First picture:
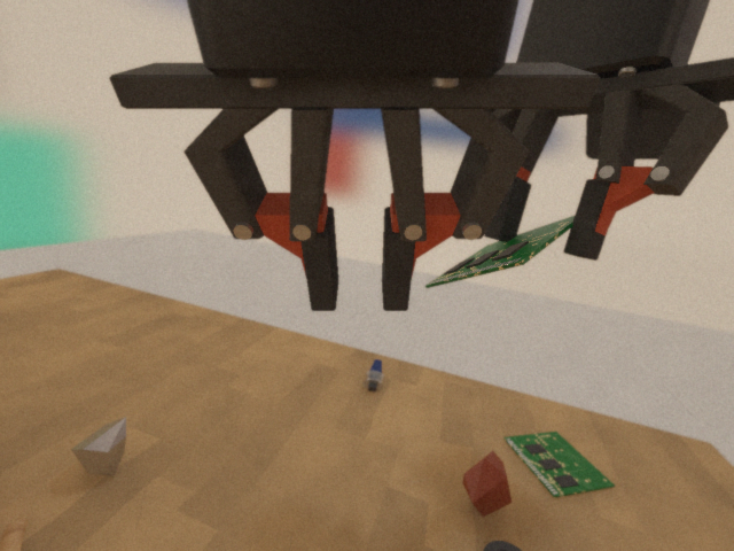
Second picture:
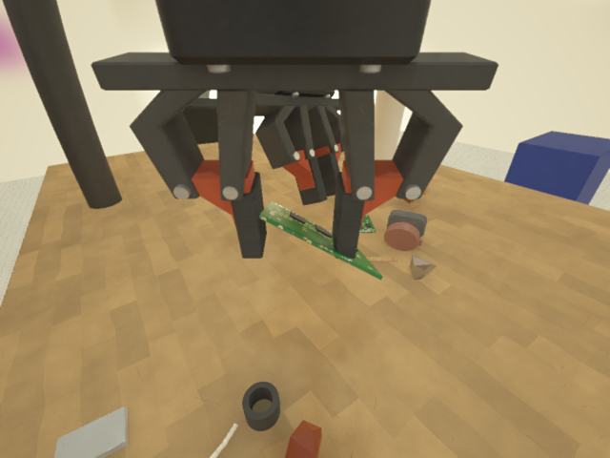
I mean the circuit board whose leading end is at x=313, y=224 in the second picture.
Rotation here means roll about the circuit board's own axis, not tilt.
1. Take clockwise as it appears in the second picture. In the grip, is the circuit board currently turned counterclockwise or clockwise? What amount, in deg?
Clockwise, 28°
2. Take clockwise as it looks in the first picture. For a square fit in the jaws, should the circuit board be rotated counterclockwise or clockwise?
Clockwise
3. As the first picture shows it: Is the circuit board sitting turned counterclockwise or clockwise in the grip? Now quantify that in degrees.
Counterclockwise, 28°
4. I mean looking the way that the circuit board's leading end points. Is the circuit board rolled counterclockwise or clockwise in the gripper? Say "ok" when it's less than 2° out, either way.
Clockwise
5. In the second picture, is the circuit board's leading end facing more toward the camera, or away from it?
Away
